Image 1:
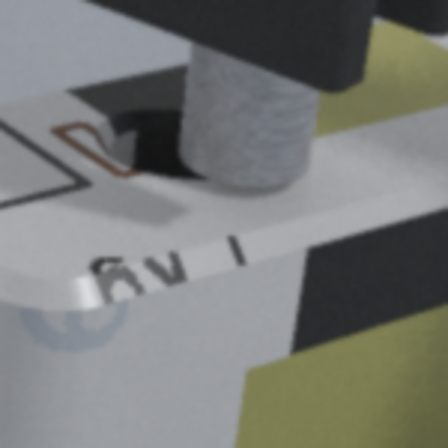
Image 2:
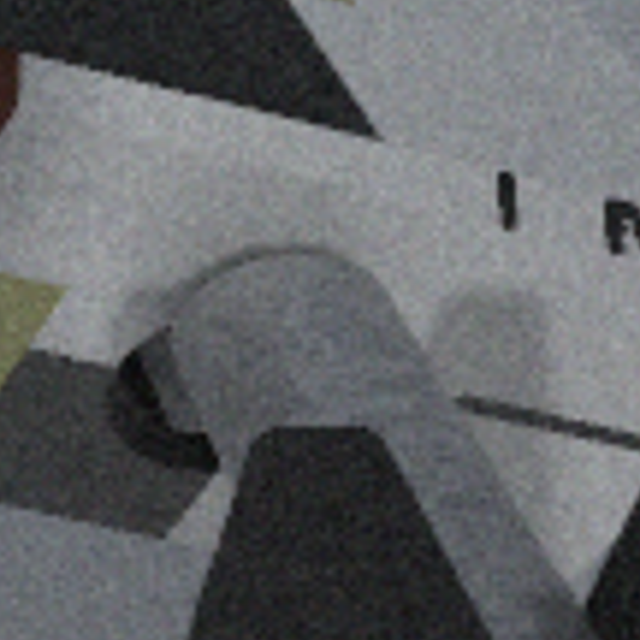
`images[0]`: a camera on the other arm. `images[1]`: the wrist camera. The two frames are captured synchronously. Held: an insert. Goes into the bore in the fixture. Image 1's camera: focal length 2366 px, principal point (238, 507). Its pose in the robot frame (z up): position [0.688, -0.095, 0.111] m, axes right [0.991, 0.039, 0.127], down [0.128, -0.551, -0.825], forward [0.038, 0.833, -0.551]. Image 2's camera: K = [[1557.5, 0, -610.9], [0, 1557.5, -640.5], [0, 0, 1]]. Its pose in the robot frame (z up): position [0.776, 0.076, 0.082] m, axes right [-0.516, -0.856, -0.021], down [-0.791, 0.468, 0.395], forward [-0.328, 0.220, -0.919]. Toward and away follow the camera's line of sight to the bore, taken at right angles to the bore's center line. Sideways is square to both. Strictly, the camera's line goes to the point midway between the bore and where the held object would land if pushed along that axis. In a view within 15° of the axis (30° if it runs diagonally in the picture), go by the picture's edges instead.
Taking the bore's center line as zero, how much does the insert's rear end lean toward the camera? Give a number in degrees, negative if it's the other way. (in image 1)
1
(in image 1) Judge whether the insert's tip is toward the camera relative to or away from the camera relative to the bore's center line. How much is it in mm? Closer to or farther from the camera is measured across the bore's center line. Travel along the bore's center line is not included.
toward, 3 mm
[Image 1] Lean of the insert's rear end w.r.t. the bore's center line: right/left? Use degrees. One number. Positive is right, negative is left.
-1
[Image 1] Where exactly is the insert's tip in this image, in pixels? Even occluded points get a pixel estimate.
(245, 157)
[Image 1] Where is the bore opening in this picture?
(175, 143)
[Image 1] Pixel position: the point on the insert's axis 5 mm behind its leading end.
(251, 99)
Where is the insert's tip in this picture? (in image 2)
(279, 326)
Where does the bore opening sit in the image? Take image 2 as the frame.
(237, 390)
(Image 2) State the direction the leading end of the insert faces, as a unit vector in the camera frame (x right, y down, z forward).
[0.00, -0.41, 0.91]
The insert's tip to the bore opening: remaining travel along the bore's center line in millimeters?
1 mm
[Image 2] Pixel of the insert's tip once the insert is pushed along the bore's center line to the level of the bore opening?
(266, 302)
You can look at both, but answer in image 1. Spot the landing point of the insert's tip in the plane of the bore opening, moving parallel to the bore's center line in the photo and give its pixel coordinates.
(243, 171)
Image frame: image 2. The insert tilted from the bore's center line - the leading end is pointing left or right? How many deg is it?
left, 1°
